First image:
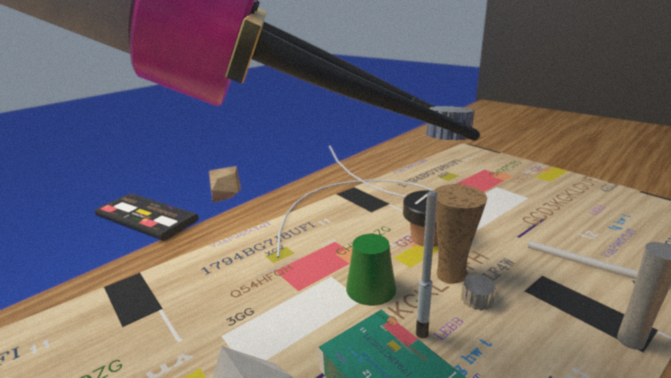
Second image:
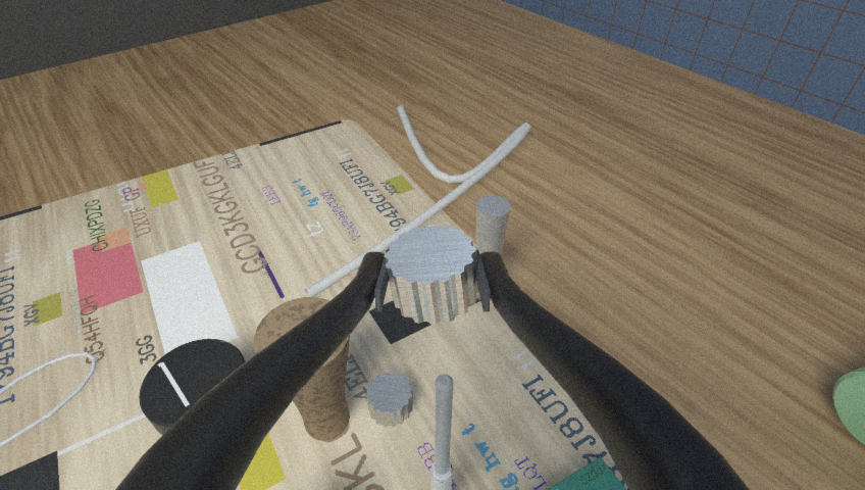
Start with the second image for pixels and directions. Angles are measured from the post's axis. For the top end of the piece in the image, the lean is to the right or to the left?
left
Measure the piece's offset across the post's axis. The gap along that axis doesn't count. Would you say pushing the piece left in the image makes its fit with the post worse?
Yes
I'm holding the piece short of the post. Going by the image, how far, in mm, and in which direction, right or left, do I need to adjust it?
3.0 mm, right
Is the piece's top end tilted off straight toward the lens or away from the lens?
Away from the lens, 4 degrees.
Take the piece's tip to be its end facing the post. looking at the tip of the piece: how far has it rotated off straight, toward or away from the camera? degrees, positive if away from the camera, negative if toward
-4°
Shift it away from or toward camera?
Toward
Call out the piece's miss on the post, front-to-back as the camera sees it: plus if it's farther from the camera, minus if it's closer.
+7.6 mm
